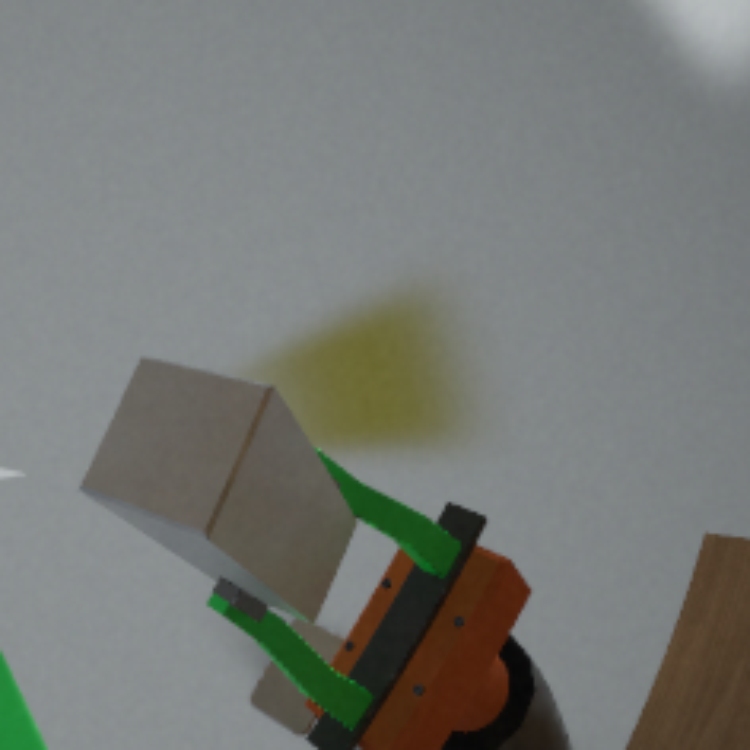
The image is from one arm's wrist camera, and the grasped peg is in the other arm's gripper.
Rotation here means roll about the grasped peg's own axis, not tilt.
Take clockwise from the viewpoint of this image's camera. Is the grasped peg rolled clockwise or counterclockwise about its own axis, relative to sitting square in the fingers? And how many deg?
Counterclockwise, 8°
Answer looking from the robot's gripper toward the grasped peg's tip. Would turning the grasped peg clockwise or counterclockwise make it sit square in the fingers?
Counterclockwise
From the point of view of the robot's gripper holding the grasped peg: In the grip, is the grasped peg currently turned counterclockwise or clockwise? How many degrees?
Clockwise, 8°
